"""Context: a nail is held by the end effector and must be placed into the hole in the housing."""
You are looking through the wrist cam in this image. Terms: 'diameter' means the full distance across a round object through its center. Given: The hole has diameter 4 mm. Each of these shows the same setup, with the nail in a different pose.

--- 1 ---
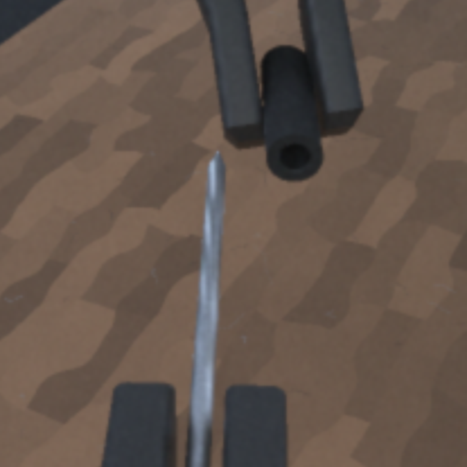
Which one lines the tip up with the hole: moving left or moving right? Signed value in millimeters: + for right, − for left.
+10
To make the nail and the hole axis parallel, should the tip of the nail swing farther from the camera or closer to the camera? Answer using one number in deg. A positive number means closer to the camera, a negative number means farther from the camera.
-2
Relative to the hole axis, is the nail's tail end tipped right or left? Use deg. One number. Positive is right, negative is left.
-2
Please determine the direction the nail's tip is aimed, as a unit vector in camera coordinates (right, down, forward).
[0.03, -0.42, 0.91]
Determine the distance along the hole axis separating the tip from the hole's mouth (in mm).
0

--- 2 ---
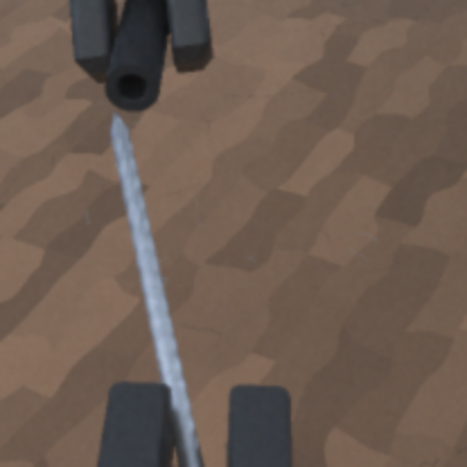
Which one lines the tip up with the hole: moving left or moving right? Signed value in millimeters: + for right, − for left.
+1
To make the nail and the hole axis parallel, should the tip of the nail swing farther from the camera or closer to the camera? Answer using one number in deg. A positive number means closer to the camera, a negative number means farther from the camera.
-7
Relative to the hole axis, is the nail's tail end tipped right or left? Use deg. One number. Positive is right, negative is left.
+17
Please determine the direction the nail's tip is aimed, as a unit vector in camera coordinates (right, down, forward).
[-0.23, -0.56, 0.80]
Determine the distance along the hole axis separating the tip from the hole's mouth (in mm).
10

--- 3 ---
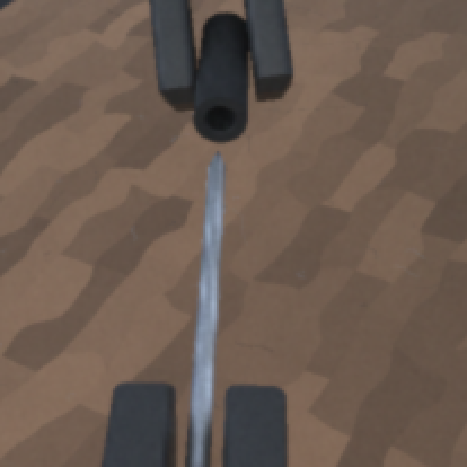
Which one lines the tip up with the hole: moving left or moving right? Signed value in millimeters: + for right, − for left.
0
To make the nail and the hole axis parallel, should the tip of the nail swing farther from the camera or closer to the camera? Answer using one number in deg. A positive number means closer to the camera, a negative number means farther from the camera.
0
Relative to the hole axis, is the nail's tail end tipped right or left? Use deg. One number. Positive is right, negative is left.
0
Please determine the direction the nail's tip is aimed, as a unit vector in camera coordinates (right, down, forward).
[0.03, -0.42, 0.91]
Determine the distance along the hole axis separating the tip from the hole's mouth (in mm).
7

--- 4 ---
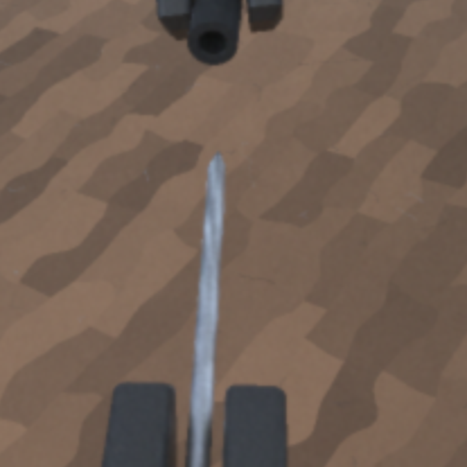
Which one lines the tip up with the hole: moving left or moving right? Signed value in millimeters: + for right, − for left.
-3
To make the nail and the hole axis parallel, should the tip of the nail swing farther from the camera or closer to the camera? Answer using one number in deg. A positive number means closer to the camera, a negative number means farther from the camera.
+1
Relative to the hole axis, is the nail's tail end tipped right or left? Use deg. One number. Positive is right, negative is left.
+2
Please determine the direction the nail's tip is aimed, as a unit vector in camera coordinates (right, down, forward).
[0.03, -0.42, 0.91]
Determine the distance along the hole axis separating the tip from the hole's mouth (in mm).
22

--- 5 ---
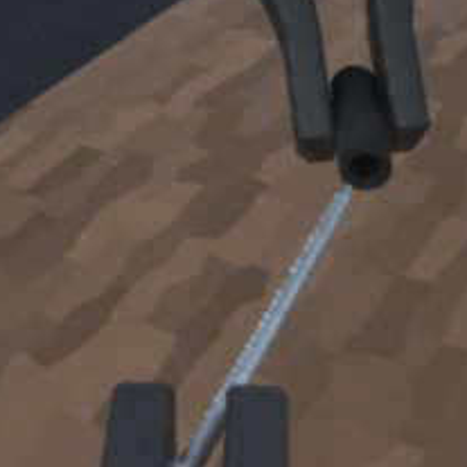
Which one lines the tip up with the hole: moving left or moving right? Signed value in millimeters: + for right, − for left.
+2
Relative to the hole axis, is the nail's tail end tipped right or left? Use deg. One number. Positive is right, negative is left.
-21
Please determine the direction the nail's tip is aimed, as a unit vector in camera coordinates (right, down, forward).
[0.40, -0.33, 0.86]
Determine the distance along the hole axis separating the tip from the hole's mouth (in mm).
11

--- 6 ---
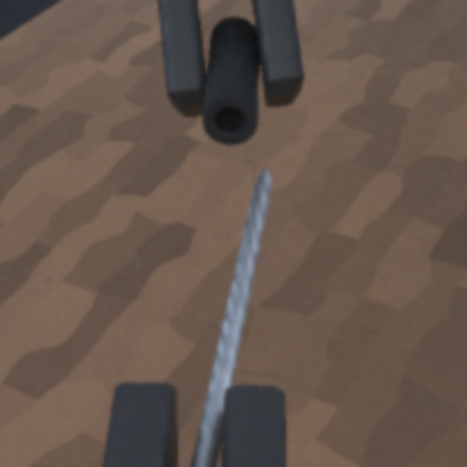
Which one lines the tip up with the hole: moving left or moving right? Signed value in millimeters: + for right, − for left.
-5
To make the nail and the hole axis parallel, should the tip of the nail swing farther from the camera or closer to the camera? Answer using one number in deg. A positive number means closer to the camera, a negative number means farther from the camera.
+1
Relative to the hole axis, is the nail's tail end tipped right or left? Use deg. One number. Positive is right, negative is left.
-7
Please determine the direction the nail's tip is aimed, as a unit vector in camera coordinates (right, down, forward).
[0.15, -0.37, 0.92]
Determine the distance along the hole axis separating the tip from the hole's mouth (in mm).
5
